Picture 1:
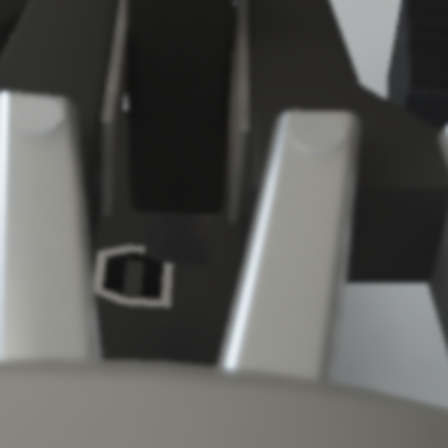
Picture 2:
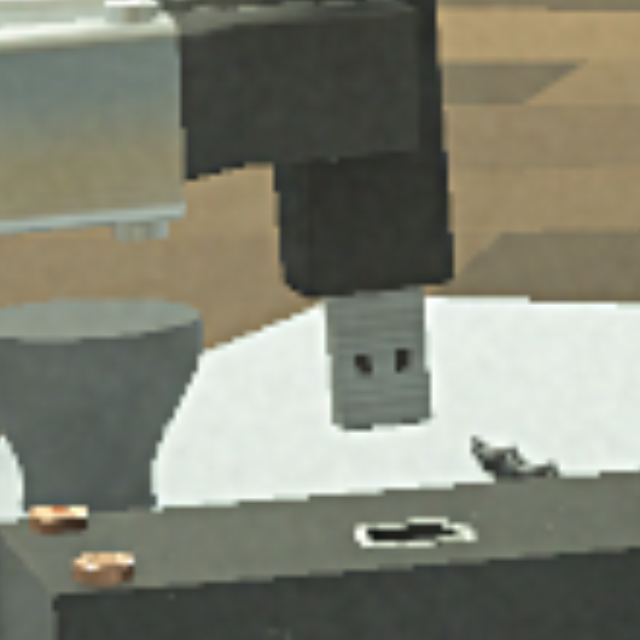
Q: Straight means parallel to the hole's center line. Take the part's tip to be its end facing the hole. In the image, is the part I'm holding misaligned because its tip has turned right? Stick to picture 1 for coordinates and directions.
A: Yes

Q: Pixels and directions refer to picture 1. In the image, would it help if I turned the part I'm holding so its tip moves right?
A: No

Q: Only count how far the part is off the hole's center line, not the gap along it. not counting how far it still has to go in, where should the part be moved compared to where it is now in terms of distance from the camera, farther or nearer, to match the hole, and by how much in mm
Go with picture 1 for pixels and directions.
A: farther, 3.8 mm

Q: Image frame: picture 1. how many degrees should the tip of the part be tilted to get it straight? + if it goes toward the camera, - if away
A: +2°

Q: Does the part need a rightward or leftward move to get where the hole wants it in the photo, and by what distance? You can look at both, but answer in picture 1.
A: Leftward, 5.0 mm
